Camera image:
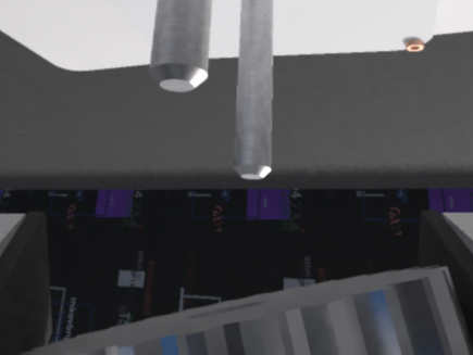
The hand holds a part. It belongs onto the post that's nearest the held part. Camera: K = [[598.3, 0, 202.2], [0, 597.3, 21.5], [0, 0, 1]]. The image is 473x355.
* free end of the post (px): (177,85)
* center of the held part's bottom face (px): (226,309)
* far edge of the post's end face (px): (177,91)
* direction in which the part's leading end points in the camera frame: [-0.19, -0.90, 0.39]
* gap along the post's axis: 28 mm
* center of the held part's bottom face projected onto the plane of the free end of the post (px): (236,84)
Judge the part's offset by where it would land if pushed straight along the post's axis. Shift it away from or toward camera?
Away
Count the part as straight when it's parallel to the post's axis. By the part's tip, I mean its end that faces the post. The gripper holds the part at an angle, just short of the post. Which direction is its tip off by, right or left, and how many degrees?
Left, 15 degrees
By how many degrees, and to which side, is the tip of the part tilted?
15° to the left
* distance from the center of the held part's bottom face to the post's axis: 8 mm
